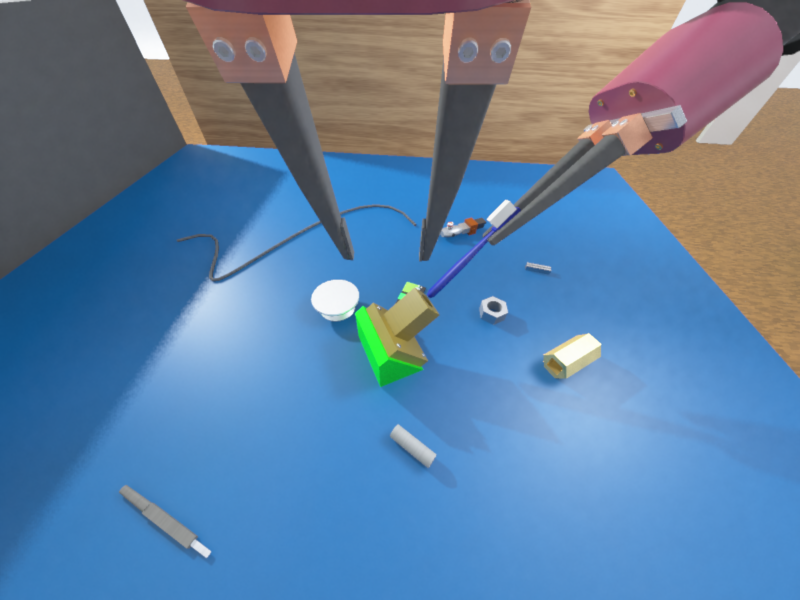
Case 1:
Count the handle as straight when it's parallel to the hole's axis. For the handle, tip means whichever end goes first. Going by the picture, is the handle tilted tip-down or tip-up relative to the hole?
tip-down

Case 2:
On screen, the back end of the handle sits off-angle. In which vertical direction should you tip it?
Down

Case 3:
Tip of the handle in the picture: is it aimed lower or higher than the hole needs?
lower

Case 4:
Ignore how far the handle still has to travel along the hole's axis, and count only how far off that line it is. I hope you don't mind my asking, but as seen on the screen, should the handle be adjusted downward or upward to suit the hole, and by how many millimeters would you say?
Downward, 2.5 mm

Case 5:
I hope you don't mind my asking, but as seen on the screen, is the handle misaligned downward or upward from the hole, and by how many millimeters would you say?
Upward, 2.5 mm

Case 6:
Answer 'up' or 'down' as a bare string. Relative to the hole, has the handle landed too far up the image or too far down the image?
up
